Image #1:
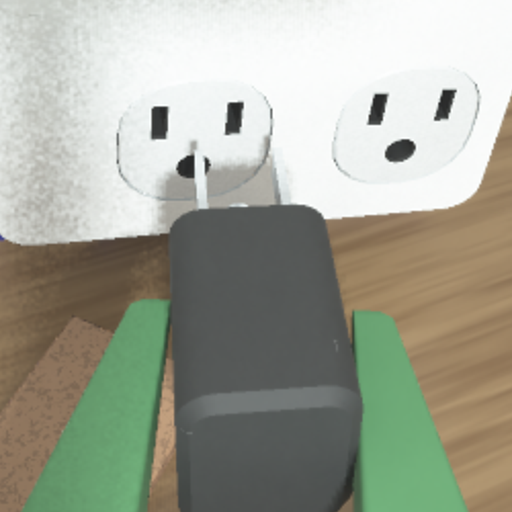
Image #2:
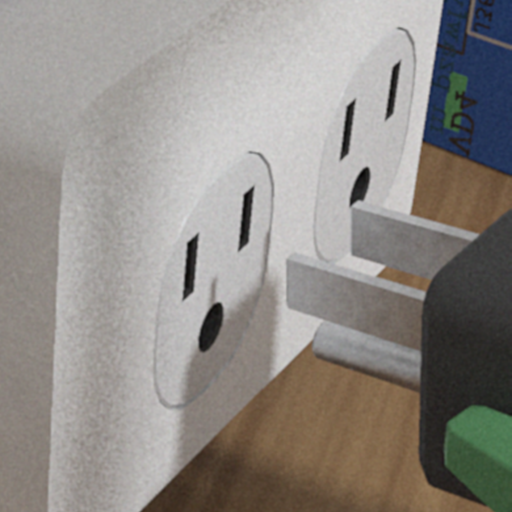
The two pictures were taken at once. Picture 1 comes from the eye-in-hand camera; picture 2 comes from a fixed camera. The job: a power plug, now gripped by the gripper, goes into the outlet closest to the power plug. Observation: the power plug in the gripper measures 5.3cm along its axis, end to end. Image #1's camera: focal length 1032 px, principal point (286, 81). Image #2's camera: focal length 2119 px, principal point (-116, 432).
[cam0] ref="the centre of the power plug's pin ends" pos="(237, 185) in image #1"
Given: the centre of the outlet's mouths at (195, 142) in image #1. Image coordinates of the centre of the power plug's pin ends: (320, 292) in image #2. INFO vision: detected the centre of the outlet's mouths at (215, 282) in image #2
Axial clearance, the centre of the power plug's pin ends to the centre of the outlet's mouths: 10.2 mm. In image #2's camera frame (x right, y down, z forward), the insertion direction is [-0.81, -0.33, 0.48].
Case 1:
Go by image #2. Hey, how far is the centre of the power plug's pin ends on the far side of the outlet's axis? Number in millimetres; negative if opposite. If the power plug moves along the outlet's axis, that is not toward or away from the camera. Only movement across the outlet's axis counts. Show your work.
Image #2: tip at (320, 292), outlet at (215, 282)
Image #1: tip at (237, 185), outlet at (195, 142)
Let g be the gap along the axis, d the offset away from image #2's camera, and s the offset downward in image #2
s ≈ -2.6 mm
In image #2 it looks 11.3 mm out along the axis: 0.93 g + 0.37 d = 11.3
In image #1 it looks 5.3 mm across the axis (right is positive): 0.7 d - 0.71 s = 5.3
Solving: g = 10.2 mm, d = 4.9 mm
Answer: 4.9

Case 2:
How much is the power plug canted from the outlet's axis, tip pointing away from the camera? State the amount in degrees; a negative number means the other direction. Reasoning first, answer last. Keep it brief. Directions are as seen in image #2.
If it were straight, the power plug would be seen about 71° from end-on
It's seen about 63° from end-on
Its tail end leans 71 - 63 = 8° closer to the camera, so its tip points farther from the camera
Answer: 8

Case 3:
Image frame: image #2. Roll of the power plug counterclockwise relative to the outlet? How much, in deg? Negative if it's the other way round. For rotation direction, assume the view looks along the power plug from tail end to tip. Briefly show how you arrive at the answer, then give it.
Across its tip, its midline runs from (320, 228) to (321, 354)
Matched to the outlet, that would run from (323, 226) to (318, 356)
So it's rolled about 4° counterclockwise
Answer: 4

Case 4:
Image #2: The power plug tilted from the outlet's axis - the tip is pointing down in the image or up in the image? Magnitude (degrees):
1° down
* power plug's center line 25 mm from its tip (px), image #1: (250, 299)
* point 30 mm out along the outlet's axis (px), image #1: (225, 281)
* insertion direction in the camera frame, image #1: [-0.21, -0.66, 0.72]
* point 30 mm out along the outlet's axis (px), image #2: (470, 368)
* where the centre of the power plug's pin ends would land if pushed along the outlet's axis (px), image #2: (238, 265)
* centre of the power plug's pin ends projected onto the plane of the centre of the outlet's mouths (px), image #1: (226, 142)
